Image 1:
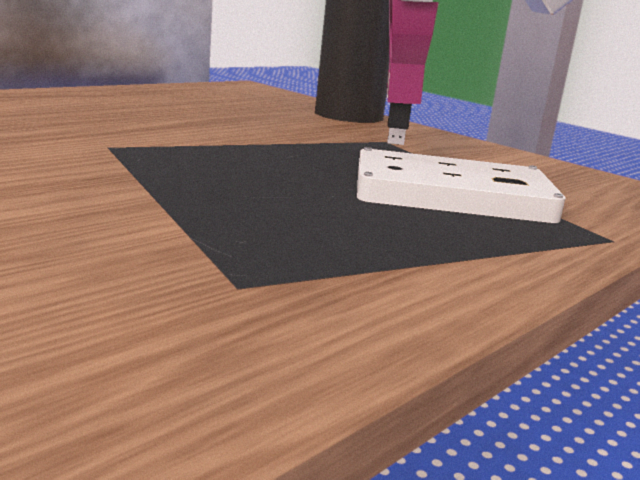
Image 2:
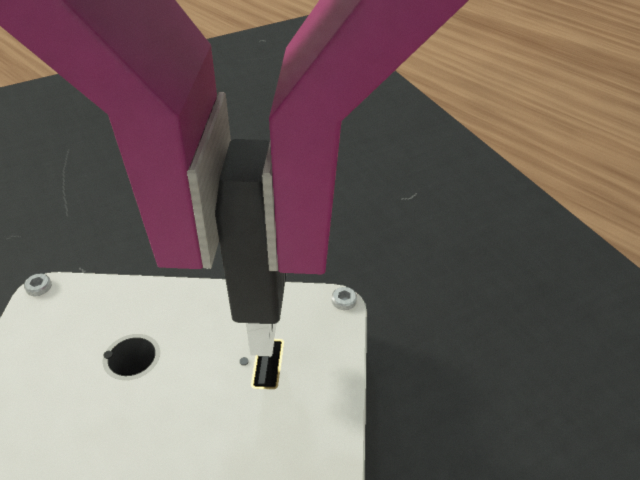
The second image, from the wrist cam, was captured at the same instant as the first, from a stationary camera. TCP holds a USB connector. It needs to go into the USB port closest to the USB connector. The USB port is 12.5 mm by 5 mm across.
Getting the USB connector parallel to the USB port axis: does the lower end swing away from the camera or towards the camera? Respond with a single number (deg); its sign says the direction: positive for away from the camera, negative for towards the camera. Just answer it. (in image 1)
0
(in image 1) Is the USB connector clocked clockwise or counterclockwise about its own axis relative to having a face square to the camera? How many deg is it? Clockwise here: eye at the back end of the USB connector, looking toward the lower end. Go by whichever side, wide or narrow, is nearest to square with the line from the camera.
Hard to tell from this view: somewhere between 3 deg clockwise and 26 deg counterclockwise. I'd look again from closer, or from another side.
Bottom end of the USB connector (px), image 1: (395,143)
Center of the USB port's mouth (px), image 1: (393,157)
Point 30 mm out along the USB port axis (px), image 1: (399,117)
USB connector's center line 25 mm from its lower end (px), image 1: (400,109)
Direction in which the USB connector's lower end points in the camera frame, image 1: [-0.10, 0.93, 0.35]
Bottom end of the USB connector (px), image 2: (264,332)
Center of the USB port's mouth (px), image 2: (267,363)
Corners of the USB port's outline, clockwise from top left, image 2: (260,339), (282,340), (275,387), (252,386)
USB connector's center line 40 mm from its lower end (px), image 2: (248,182)
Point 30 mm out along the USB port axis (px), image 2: (258,269)
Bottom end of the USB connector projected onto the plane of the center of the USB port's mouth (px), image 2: (267,363)
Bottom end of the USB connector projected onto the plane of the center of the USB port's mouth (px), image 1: (393,157)
